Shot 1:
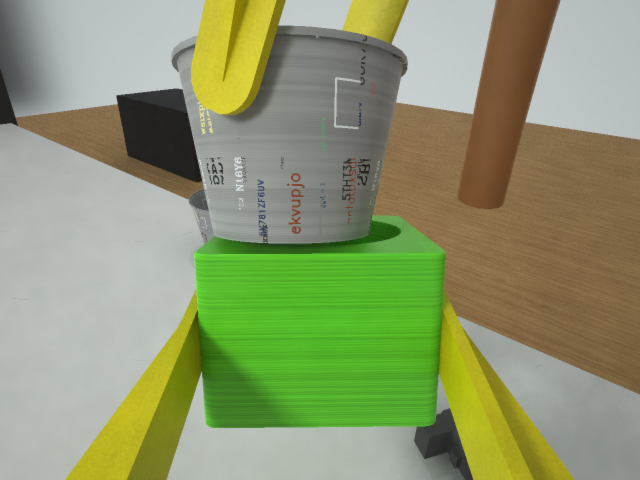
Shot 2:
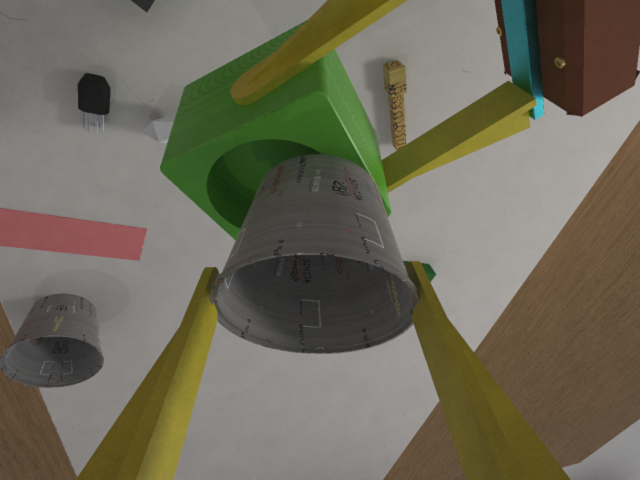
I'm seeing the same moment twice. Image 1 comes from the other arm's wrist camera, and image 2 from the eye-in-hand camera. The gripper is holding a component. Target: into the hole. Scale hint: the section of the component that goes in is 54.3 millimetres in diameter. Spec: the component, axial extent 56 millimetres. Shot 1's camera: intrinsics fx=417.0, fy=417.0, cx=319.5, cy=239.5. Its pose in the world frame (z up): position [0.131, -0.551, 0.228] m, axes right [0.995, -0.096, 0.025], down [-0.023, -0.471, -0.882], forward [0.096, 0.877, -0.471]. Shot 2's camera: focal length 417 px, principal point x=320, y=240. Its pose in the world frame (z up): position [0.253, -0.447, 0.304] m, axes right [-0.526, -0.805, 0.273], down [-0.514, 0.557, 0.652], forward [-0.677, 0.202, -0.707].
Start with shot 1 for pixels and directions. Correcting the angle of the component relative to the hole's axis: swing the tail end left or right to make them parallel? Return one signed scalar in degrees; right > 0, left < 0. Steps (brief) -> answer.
Leading end at x=292, y=231
50 mm back along its center line: x=291, y=85
If it were straight, that would be at x=289, y=83
The difference has a component of 1.7 px right
At about 2.99 px/mm, that's 1.7 / 2.99 = 0.6 mm
Its tail end leans asin(0.6 / 50) = 1° that way, so its leading end points left
Answer: -1
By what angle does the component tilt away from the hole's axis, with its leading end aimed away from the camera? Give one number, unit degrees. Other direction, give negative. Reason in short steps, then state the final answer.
If it were straight, the component would be seen about 79° from end-on
It's seen about 83° from end-on
Its tail end leans 83 - 79 = 4° away from the camera, so its leading end points towards the camera
Answer: -4
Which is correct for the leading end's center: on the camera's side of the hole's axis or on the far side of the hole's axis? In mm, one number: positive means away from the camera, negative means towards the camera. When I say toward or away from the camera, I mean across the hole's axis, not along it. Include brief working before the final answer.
Shot 1: leading end at x=292, y=231, hole at x=323, y=229
Shot 2: leading end at x=318, y=201, hole at x=276, y=194
Let g be the gap along the axis, d the offset away from shot 1's camera, and s the offset to the right in shot 1
s ≈ -11.6 mm
In shot 1 it looks -1.0 mm out along the axis: 0.98 g + 0.18 d + 0.01 s = -1.0
In shot 2 it looks 19.0 mm across the axis (right is positive): -0.83 d - 0.56 s = 19.0
Solving: g = 1.9 mm, d = -15.1 mm
Answer: -15.1
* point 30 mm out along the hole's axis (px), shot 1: x=323, y=150
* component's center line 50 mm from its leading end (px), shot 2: x=315, y=299
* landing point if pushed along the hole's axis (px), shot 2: x=318, y=198
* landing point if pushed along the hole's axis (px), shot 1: x=292, y=236
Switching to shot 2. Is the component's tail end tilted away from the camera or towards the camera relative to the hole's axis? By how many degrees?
away, 1°
